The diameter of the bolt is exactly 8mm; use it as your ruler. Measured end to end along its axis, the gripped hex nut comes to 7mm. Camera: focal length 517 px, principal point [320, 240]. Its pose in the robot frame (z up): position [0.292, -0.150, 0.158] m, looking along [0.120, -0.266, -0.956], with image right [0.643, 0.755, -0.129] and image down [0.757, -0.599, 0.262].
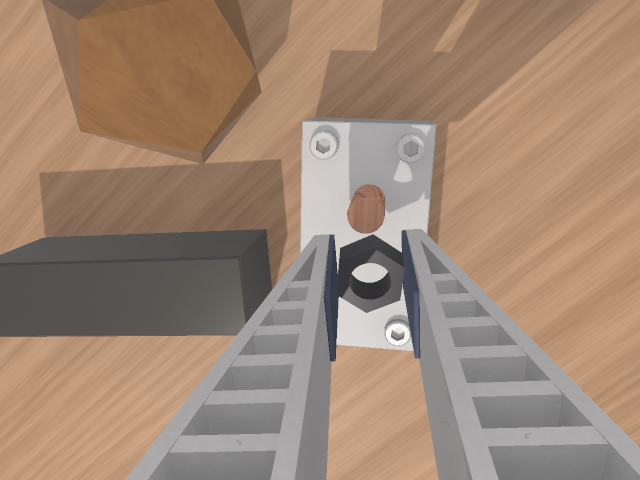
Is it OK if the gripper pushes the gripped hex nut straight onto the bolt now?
No. Swing the gripped hex nut's rear end 5 deg left and 10 deg towards the camera, pivoting on its leading end. Move the gripped hex nut 2.4 mm left and 9.9 mm towards the camera. Then guide it straight on.
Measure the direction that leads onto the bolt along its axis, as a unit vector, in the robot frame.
[0.00, 0.00, -1.00]
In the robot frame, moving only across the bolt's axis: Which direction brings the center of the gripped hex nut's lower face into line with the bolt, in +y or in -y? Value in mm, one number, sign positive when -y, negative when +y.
-5.7
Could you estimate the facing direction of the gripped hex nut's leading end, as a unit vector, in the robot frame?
[-0.18, 0.06, -0.98]
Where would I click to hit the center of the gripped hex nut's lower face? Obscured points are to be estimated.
[369, 265]
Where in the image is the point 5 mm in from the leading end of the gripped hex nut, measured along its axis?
[370, 277]
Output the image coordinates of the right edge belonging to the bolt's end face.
[383, 218]
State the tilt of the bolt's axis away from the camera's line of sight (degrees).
13 deg
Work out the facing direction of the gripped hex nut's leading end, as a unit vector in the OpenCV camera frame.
[0.06, -0.43, 0.90]
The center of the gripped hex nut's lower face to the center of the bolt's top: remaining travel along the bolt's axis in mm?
Unclear from nearly end-on: about 0 to 12 mm. A side view would settle it.
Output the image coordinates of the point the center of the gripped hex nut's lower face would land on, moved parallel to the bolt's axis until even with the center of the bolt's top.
[369, 262]
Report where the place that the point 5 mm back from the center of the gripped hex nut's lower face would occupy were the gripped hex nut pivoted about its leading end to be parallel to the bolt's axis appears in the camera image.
[368, 273]
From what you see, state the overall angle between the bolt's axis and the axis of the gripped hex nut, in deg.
11 deg
